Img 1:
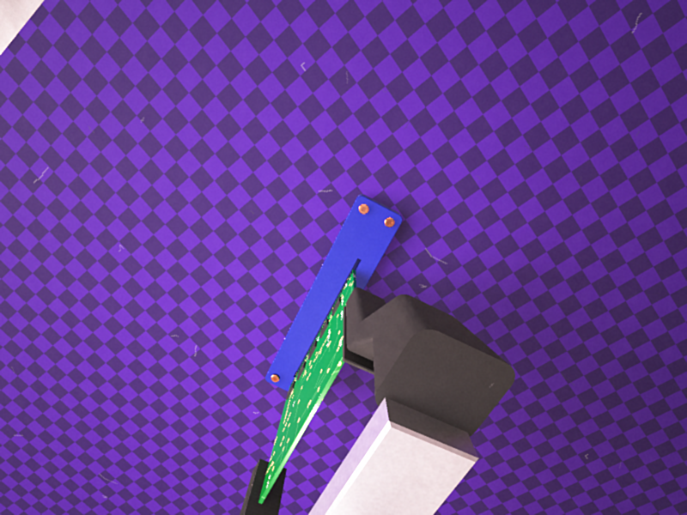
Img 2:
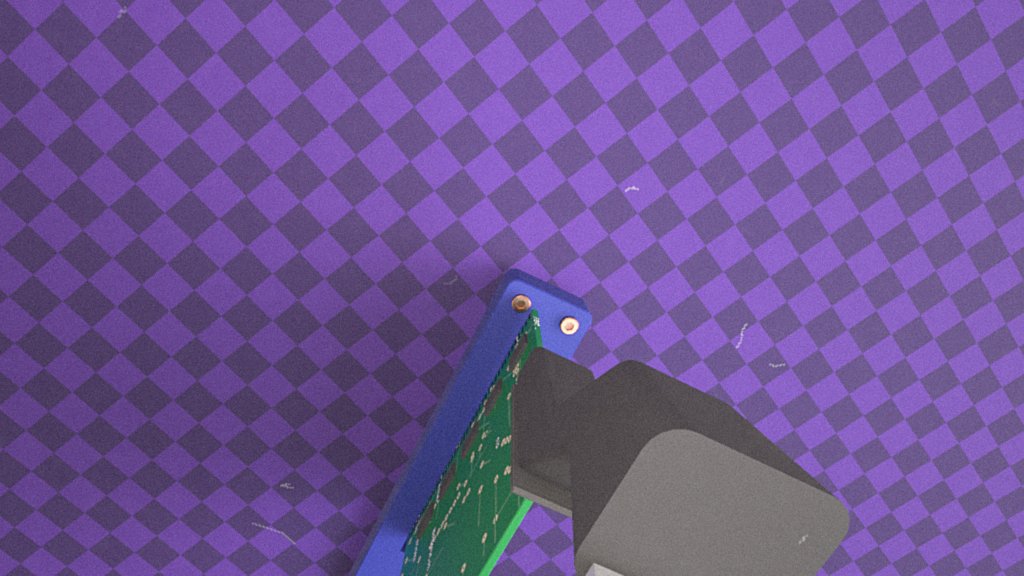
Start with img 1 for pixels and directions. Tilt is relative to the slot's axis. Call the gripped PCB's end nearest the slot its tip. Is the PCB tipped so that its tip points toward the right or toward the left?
Its tip points toward the left.
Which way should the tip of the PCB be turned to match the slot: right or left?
Right
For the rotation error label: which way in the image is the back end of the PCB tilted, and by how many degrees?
Right, 3°
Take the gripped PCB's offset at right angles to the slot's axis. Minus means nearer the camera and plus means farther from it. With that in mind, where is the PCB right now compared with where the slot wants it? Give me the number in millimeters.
+6.1 mm
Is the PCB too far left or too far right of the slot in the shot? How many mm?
Left, 0.9 mm
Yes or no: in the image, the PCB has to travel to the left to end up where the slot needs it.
No
